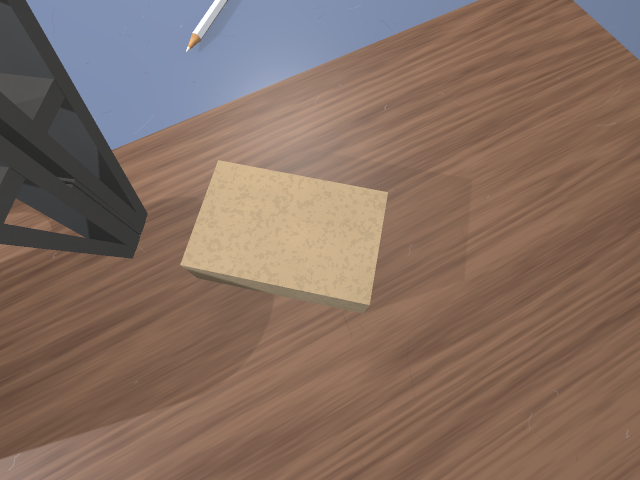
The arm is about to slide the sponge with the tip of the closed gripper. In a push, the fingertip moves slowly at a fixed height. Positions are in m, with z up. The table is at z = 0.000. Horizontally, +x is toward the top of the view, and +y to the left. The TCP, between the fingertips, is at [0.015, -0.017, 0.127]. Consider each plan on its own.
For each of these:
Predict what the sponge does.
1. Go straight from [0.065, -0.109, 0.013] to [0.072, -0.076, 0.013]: It slides, and turns counterclockwise by about 10° (seen from above).
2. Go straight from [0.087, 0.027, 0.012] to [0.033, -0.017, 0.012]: It slides, and turns counterclockwise by about 25° (seen from above).
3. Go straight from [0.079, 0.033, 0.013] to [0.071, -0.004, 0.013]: It slides along with almost no turn.
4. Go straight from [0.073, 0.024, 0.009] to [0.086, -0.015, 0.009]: It slides, and turns clockwise by about 15° (seen from above).
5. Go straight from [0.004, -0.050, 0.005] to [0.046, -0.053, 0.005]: It slides, and turns counterclockwise by about 20° (seen from above).
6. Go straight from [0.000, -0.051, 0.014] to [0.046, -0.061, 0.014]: It slides, and turns counterclockwise by about 25° (seen from above).
